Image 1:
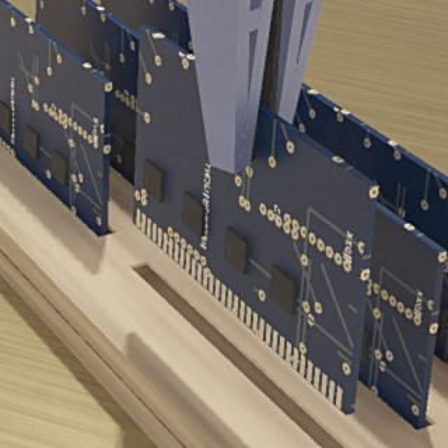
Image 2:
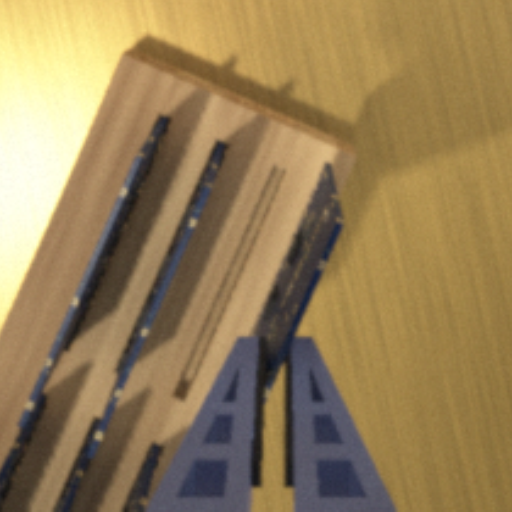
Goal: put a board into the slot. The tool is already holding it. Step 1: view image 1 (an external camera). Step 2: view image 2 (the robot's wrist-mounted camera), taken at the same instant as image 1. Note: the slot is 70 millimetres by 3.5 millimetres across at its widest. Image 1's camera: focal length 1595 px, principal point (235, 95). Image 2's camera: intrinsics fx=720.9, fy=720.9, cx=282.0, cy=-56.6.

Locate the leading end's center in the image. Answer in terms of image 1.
(233, 310)
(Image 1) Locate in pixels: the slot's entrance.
(231, 350)
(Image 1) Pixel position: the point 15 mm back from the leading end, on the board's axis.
(238, 232)
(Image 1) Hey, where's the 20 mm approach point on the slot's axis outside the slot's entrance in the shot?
(237, 255)
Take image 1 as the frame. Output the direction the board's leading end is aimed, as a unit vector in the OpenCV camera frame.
[-0.06, 0.91, 0.41]
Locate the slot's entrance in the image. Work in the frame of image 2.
(229, 283)
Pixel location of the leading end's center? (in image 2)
(273, 286)
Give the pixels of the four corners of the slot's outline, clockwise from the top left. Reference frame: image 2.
(274, 165), (286, 170), (184, 401), (172, 396)
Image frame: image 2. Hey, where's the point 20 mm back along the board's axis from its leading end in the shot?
(272, 328)
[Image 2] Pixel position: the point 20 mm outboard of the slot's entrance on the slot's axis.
(223, 321)
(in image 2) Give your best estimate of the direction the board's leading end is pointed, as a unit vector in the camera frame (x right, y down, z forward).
[0.00, 0.00, 1.00]
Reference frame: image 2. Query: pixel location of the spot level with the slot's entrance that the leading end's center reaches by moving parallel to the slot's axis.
(274, 255)
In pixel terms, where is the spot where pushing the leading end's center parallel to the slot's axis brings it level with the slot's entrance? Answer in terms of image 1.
(227, 397)
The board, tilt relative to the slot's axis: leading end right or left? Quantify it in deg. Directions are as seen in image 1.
0°
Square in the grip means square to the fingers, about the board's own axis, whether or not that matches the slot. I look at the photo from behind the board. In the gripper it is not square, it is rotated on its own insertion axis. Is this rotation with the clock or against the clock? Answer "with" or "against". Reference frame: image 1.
with
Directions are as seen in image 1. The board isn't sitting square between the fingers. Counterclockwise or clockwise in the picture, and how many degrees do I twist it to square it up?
Counterclockwise, 24°
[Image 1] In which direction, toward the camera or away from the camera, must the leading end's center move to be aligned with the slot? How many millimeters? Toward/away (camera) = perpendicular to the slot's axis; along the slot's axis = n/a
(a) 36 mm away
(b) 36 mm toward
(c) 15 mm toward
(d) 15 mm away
d
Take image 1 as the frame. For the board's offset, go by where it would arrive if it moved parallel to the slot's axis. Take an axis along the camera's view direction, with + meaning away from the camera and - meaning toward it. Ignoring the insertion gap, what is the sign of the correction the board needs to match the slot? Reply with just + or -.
+
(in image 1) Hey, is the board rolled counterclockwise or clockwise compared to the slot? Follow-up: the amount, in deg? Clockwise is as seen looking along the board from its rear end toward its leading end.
0°
